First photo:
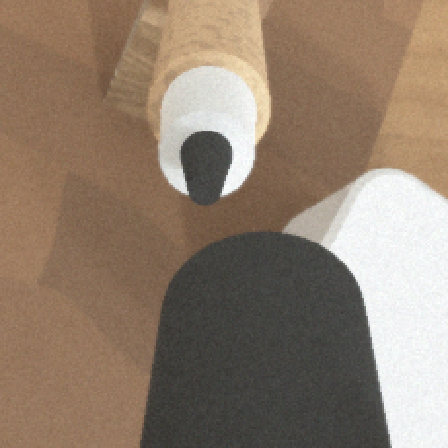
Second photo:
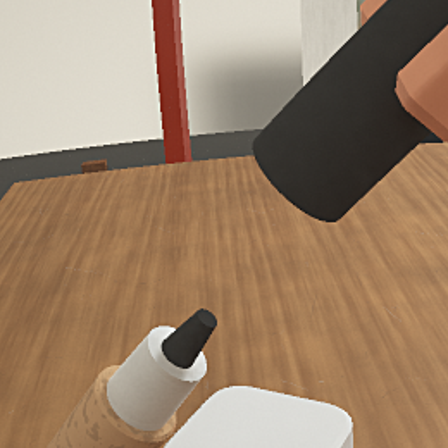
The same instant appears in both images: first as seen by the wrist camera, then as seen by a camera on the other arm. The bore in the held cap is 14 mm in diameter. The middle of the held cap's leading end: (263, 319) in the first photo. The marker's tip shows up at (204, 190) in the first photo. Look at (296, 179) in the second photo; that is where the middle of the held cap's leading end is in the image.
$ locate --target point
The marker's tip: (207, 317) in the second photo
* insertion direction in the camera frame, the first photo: [-0.05, -0.25, 0.97]
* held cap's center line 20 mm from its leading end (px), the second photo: (390, 85)
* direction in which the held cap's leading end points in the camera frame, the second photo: [-0.69, 0.61, 0.40]
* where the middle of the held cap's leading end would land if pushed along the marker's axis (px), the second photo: (201, 292)
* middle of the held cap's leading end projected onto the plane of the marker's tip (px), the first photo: (254, 180)
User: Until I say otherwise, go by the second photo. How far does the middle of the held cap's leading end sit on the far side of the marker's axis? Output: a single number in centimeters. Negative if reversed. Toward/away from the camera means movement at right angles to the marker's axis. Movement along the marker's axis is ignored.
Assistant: 0.5
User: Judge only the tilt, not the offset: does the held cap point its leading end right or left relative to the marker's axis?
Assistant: left
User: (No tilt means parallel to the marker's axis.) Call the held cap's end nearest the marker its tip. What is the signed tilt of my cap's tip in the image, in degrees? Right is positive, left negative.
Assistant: -3°
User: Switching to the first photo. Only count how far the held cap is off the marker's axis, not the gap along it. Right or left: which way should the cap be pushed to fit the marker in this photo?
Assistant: It should be pushed to the left.
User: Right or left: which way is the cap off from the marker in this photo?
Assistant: It's off to the right.
